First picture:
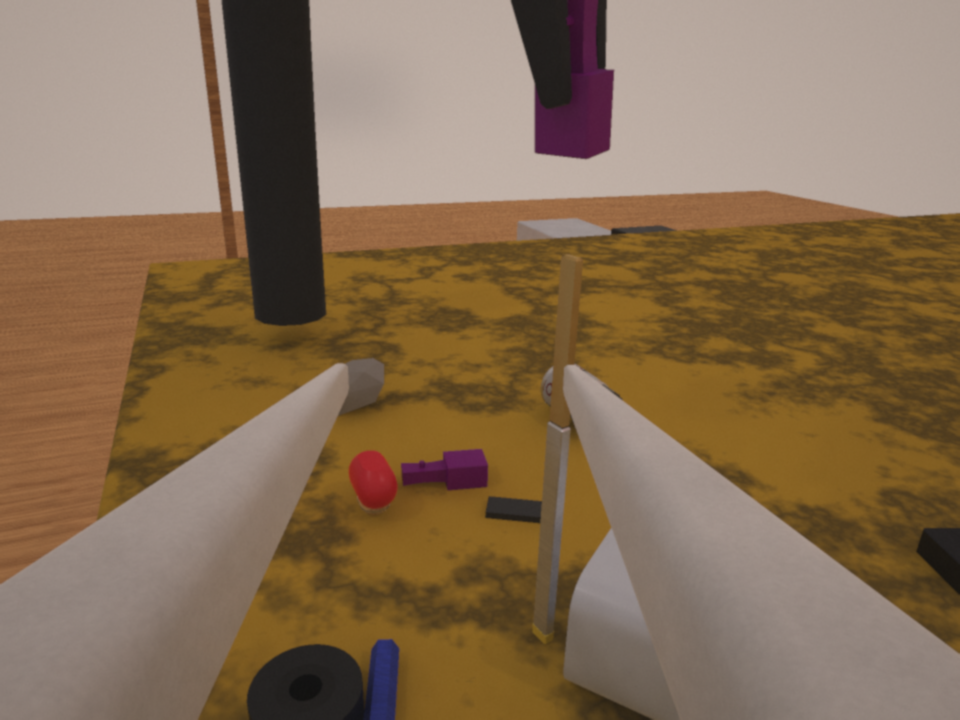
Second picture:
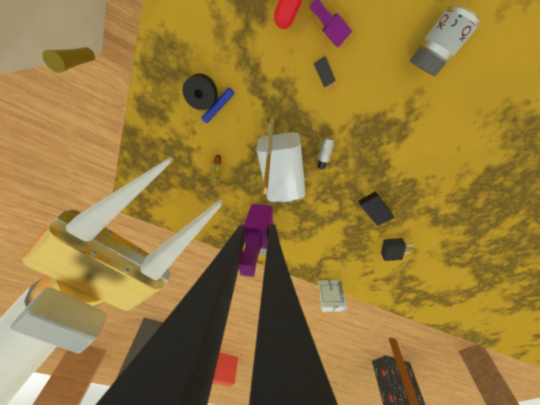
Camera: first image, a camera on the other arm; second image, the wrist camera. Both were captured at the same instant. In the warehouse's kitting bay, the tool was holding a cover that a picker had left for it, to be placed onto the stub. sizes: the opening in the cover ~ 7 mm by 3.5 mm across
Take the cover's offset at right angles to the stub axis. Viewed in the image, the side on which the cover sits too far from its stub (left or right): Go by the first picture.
Left
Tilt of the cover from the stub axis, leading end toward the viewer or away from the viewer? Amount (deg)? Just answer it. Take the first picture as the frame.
away, 7°
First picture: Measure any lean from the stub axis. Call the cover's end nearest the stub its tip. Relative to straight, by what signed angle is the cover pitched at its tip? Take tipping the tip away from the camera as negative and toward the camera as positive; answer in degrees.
-7°
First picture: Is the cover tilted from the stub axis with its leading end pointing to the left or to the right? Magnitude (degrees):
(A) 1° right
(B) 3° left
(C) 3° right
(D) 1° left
C
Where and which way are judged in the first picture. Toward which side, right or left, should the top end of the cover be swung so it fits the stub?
right
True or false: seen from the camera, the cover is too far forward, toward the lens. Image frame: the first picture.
False
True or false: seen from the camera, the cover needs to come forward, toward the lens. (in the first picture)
True
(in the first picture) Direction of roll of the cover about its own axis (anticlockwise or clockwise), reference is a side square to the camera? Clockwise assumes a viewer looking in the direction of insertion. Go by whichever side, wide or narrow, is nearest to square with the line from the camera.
clockwise
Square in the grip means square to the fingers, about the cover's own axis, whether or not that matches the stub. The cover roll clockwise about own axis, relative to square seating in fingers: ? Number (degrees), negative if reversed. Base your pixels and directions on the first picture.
0
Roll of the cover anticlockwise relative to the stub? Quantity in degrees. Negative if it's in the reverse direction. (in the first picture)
+18
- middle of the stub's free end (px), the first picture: (572, 256)
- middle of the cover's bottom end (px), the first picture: (572, 151)
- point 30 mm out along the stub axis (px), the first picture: (580, 151)
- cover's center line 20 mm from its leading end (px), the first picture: (574, 75)
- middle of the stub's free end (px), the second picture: (265, 191)
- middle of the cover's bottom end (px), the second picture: (262, 214)
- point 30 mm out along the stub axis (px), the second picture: (262, 217)
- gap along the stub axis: 29.7 mm
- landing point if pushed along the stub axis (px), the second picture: (265, 188)
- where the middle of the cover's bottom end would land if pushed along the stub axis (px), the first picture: (564, 254)
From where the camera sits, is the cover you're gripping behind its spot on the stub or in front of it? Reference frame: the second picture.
In front
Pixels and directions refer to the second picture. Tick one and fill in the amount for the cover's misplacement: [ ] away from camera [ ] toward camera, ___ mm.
Toward camera, 2.6 mm
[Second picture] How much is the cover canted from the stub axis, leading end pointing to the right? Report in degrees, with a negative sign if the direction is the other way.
+7
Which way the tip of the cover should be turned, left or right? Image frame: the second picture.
It should be turned to the left.
